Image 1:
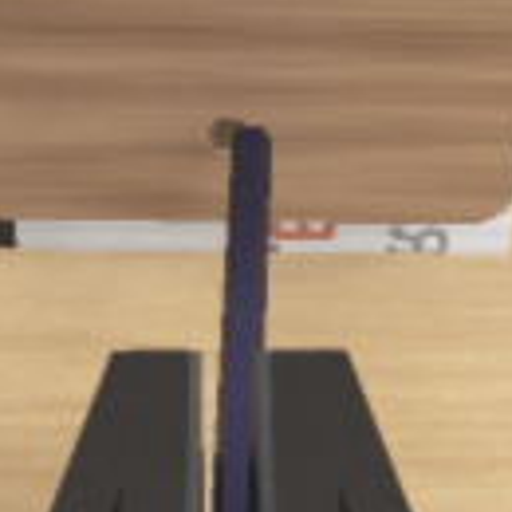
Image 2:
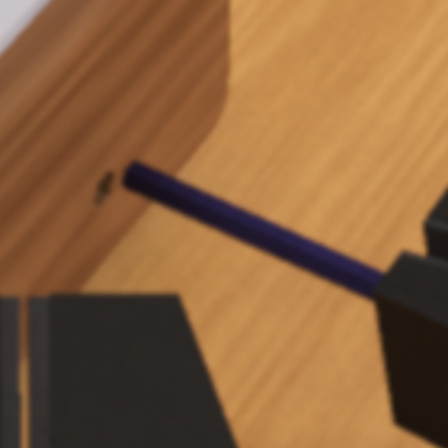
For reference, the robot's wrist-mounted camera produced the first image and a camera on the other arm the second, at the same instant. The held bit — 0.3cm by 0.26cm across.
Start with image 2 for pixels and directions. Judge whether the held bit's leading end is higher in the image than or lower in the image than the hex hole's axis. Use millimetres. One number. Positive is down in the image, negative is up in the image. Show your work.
Tip at (128, 174), hex hole at (104, 189)
Gap along the axis ≈ 1.6 mm
Pushed straight in, it lands at (113, 167)
Its miss has a component of 23.9 px up in the image
Scale that way ≈ 11.38 px/mm
Offset = 23.9 / 11.38 = 2.1 mm
Answer: -2.1

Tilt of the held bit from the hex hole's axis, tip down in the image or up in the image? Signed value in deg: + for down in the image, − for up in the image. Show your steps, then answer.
Tip at (128, 174)
20 mm back along its center line: (324, 263)
If it were straight, that would be at (329, 256)
The difference has a component of 7.8 px down in the image
At about 11.74 px/mm, that's 7.8 / 11.74 = 0.7 mm
Its tail end leans asin(0.7 / 20) = 2° that way, so its tip points up in the image
Answer: -2

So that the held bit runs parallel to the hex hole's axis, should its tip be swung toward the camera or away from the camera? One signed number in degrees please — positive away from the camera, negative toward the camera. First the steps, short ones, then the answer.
Tip at (128, 174)
20 mm back along its center line: (324, 263)
If it were straight, that would be at (329, 256)
The difference has a component of 2.1 px toward the camera
At about 3.65 px/mm, that's 2.1 / 3.65 = 0.6 mm
Its tail end leans asin(0.6 / 20) = 2° that way, so its tip points away from the camera
Answer: -2
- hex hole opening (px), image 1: (229, 136)
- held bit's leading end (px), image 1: (252, 137)
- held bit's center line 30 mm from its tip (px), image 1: (237, 460)
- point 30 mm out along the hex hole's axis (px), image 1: (231, 454)
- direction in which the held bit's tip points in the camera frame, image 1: [0.02, -0.73, 0.68]
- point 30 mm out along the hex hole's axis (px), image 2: (408, 316)
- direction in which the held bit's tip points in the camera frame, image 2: [-0.83, -0.39, 0.40]
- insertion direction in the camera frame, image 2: [-0.85, -0.36, 0.38]
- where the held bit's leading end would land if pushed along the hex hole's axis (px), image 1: (251, 123)

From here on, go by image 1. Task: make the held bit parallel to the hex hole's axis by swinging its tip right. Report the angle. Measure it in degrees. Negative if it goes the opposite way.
-3

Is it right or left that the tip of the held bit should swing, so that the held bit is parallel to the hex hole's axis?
left
